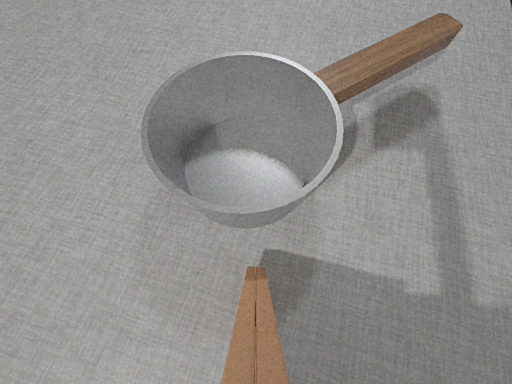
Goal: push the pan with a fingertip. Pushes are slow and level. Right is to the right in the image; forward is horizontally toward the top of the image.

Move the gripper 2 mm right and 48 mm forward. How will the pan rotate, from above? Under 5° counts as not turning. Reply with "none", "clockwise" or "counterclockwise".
none

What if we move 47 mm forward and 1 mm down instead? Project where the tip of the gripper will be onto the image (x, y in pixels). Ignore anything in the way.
(255, 202)
